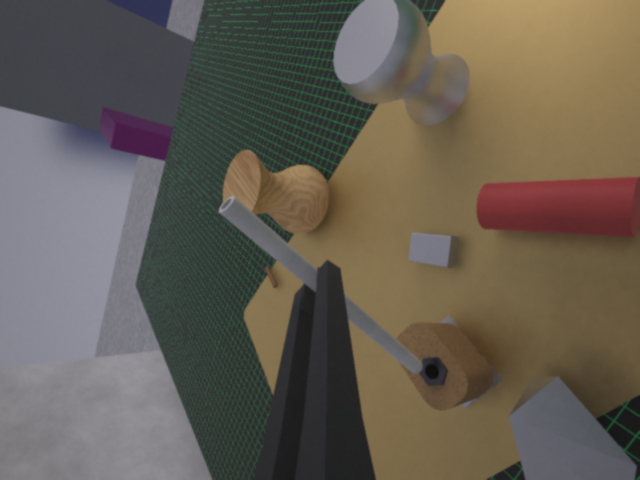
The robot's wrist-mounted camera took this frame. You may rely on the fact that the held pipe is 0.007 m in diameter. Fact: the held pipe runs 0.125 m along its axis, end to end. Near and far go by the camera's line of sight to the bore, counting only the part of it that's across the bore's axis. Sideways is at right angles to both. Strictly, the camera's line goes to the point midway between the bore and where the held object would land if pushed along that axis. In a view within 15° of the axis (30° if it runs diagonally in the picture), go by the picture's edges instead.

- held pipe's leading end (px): [416, 366]
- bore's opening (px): [431, 371]
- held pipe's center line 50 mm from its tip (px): [359, 318]
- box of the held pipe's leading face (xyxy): [409, 359, 422, 373]
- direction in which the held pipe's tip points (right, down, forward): [0.62, 0.59, 0.52]
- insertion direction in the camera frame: [0.68, 0.17, 0.71]
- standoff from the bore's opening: 0.0113 m
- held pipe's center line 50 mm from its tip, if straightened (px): [354, 376]
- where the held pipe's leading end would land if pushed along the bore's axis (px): [426, 364]
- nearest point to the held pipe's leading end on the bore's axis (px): [421, 373]

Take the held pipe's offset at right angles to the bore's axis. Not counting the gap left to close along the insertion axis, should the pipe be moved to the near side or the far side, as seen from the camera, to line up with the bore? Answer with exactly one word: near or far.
near

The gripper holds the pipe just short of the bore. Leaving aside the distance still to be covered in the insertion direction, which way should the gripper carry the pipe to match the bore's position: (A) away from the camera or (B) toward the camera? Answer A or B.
B

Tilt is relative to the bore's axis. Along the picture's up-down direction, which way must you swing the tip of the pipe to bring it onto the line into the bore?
Upward

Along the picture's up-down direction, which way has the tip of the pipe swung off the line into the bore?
Downward

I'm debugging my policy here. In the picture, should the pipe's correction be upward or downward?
Downward

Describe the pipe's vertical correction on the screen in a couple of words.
Move it down
